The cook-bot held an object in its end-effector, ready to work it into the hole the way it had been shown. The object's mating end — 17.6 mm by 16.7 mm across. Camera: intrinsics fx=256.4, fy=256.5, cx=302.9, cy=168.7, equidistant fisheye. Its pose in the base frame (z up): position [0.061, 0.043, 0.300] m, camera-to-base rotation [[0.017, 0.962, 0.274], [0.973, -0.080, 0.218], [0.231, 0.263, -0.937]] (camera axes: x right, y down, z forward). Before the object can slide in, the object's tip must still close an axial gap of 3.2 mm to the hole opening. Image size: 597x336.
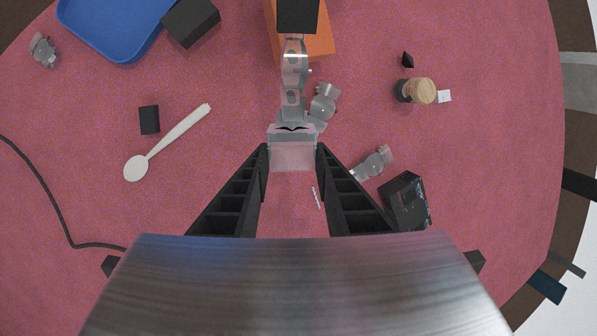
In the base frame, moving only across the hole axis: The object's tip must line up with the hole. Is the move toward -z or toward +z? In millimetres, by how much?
Hard to tell from this view: somewhere between 10.0 mm -z and 0.0 mm. A closer look or another angle would help.
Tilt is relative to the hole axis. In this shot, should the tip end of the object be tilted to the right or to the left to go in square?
It should be tilted to the right.
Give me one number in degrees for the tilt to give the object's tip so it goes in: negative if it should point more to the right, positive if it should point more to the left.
-2°
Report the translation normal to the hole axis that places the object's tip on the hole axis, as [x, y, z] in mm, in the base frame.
[-0.5, 1.4, -6.0]
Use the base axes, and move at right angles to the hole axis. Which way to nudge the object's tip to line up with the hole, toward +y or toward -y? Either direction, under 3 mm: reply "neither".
neither
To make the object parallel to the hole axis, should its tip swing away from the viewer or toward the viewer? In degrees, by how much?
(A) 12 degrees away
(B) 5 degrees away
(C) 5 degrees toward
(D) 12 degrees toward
D
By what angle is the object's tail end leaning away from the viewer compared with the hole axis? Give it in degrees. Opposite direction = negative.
-12
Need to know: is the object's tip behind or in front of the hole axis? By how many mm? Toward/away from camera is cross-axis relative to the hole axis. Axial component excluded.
Can't tell exactly from this view: somewhere between 9.0 mm in front and 4.0 mm behind. A closer look or another angle would help.
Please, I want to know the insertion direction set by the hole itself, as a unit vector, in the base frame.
[1.00, 0.00, -0.08]
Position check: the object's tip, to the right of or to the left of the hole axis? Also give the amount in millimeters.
Left, 0.3 mm
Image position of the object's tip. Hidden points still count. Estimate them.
(291, 124)
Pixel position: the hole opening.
(291, 127)
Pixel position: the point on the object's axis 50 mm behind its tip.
(294, 37)
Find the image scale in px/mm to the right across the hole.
1.6
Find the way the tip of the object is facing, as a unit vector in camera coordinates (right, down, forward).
[-0.04, 0.84, 0.53]
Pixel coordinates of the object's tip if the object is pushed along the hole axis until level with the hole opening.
(291, 129)
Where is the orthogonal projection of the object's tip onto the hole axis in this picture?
(291, 122)
